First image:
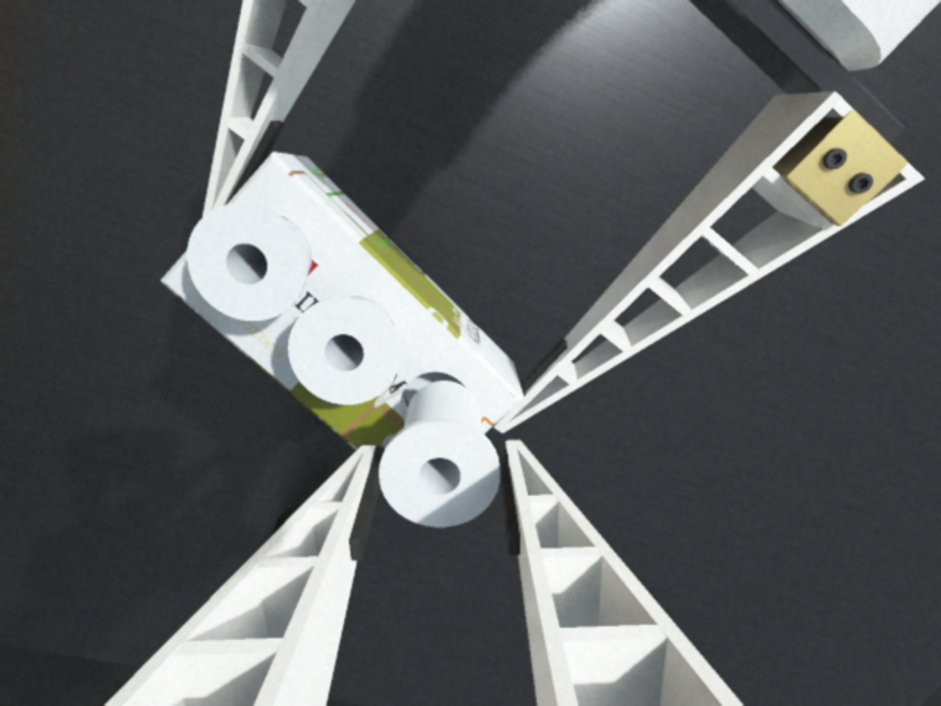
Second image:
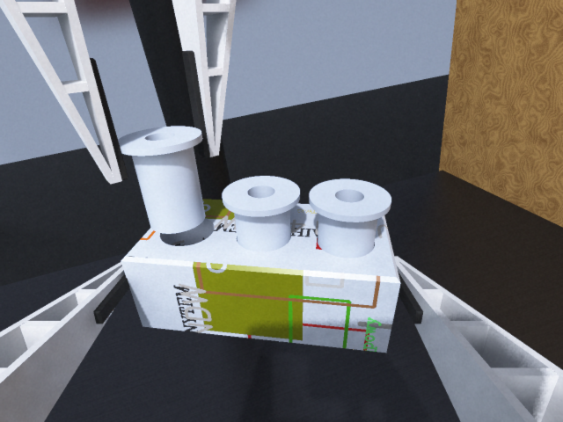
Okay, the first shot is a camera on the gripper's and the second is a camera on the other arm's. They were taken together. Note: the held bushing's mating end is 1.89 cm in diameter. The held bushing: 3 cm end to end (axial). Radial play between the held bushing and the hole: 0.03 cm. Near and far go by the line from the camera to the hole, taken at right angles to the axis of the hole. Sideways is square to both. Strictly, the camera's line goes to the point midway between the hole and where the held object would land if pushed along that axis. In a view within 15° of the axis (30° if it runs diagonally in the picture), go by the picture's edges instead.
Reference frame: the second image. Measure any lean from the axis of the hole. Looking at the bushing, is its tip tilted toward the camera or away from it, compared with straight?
toward
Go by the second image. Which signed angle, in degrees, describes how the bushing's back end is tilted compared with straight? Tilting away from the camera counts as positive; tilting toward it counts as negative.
+2°
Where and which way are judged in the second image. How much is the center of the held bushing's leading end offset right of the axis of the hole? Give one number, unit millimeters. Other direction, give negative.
-2
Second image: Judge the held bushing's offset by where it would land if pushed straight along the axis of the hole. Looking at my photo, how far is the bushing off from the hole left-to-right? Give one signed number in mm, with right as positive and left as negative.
-2 mm
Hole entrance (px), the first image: (435, 405)
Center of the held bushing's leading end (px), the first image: (443, 414)
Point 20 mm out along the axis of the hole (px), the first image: (432, 438)
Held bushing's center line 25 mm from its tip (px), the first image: (440, 464)
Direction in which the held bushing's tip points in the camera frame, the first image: [-0.02, -0.33, 0.94]
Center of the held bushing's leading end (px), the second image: (178, 219)
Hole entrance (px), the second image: (187, 230)
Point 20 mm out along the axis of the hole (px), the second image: (177, 180)
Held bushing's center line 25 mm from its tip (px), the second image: (163, 151)
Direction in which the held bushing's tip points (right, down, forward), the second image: [0.04, 0.88, 0.47]
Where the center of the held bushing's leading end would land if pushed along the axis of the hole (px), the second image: (181, 232)
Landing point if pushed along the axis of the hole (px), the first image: (444, 406)
